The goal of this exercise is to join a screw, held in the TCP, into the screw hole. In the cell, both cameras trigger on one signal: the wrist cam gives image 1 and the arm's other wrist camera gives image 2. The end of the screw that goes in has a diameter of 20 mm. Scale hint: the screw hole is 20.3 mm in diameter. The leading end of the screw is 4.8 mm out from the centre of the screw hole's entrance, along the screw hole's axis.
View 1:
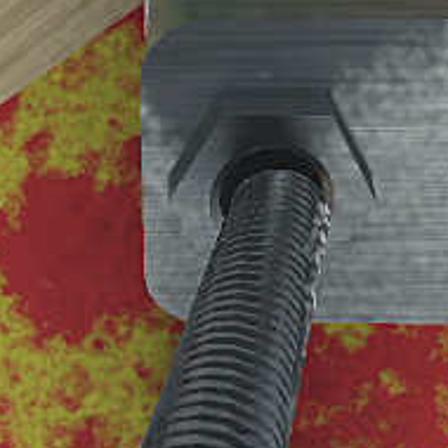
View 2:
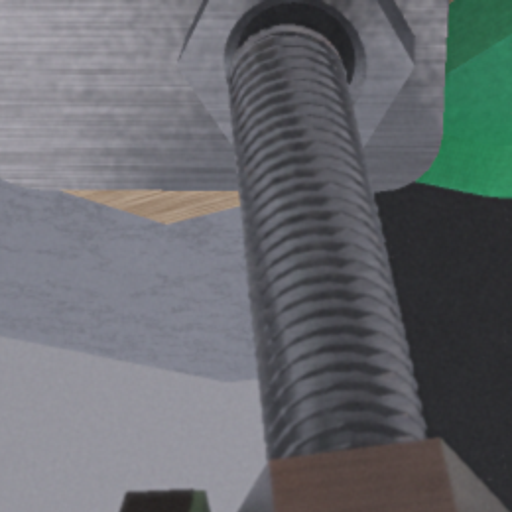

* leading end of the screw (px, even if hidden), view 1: [278, 216]
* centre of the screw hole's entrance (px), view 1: [271, 203]
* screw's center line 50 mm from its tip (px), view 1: [242, 347]
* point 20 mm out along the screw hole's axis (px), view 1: [275, 257]
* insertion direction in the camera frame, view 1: [0.05, -0.69, 0.73]
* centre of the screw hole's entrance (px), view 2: [295, 66]
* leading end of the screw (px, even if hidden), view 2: [286, 77]
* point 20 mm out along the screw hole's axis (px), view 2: [286, 120]
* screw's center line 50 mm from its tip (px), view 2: [316, 260]
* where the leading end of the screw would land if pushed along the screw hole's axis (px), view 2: [288, 64]
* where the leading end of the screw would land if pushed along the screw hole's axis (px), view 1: [277, 204]
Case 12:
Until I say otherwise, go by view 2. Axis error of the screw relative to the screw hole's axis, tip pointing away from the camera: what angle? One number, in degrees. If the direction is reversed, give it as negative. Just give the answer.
-3
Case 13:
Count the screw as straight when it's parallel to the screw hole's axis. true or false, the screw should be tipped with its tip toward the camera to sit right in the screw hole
false
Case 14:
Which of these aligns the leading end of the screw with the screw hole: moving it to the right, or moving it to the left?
right
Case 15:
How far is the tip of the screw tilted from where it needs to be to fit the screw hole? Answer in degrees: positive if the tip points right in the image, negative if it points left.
-10°
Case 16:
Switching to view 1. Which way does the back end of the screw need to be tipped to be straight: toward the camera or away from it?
The back end needs to be tipped away from the camera.
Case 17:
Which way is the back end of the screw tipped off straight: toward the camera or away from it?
The back end is tipped toward the camera.
